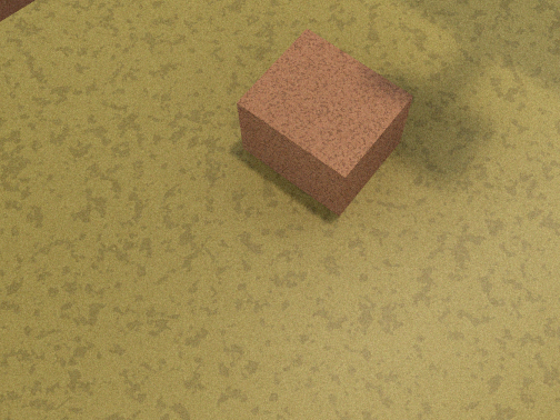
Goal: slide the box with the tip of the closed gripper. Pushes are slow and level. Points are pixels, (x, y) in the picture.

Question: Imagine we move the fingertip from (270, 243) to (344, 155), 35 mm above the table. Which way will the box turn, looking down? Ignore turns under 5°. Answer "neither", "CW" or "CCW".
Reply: CCW
